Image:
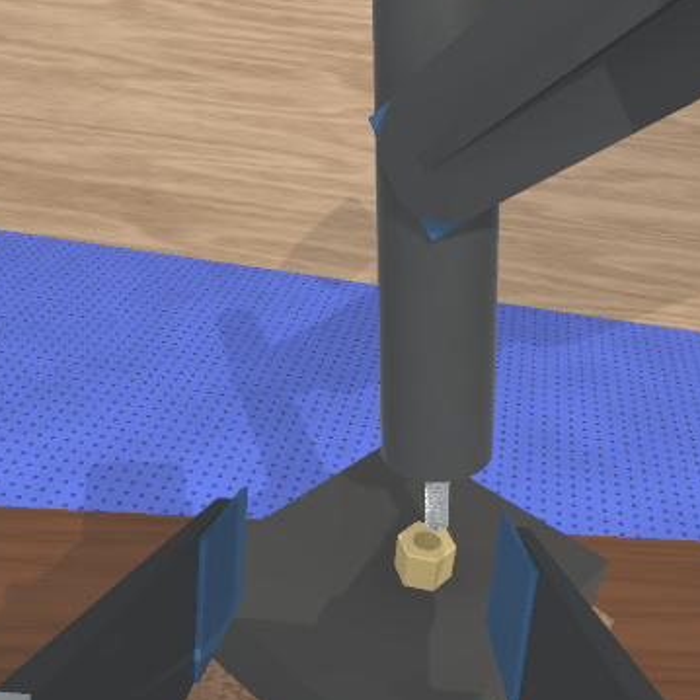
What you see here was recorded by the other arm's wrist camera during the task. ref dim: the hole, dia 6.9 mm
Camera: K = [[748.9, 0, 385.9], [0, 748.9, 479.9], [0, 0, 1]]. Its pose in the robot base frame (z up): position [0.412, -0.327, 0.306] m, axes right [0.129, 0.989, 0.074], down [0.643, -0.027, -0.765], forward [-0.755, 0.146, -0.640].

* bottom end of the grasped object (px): [436, 524]
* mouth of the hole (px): [427, 540]
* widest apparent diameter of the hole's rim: 27 px
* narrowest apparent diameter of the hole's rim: 19 px
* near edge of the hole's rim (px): [425, 549]
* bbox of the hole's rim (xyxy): [413, 530, 440, 549]
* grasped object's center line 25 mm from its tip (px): [437, 440]
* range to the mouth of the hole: 18.8 cm
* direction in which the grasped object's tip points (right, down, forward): [0.04, 0.81, 0.58]
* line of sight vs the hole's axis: 46 degrees
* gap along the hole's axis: 0.22 cm
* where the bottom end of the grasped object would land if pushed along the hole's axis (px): [435, 530]
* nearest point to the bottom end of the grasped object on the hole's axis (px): [428, 533]
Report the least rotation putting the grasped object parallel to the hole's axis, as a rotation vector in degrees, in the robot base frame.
[-6, 5, 0]
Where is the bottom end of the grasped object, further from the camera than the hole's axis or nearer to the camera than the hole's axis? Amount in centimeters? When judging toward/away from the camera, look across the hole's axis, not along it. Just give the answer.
further, 0.39 cm
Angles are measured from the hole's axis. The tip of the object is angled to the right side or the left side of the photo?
It is angled to the right side.
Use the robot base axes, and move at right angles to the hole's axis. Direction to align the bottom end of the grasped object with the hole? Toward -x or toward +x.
+x
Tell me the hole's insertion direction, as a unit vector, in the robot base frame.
[0.00, 0.00, -1.00]
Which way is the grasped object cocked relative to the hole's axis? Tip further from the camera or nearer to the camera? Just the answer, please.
nearer
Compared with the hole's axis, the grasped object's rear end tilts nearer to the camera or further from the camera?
further
